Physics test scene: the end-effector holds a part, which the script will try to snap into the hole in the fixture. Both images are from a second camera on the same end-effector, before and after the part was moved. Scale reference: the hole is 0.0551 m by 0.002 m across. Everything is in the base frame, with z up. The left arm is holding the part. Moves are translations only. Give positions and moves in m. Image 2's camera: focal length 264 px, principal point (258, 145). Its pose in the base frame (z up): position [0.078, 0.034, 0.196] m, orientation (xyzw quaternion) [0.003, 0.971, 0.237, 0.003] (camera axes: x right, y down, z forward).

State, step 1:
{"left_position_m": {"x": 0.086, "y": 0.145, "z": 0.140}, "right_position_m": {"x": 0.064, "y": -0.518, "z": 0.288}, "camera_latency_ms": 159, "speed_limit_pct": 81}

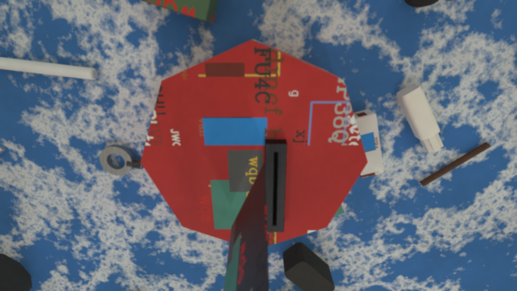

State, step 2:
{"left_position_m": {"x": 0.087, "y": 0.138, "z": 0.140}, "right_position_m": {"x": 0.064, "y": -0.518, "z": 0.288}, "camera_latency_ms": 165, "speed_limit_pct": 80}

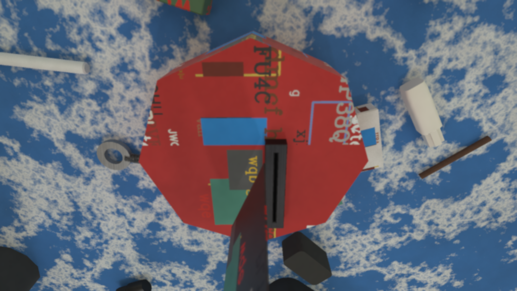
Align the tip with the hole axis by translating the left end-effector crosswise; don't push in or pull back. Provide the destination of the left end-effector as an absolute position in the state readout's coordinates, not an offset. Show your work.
Now at {"x": 0.087, "y": 0.138, "z": 0.140}
Move by {"x": -0.018, "y": 0.000, "z": 0.000}
x: 0.087 - 0.018 = 0.069
y: 0.138 + 0.000 = 0.138
z: 0.140 + 0.000 = 0.140
Answer: {"x": 0.069, "y": 0.138, "z": 0.140}
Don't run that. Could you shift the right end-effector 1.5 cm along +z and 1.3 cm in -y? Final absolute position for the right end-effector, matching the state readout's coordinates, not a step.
{"x": 0.064, "y": -0.531, "z": 0.303}
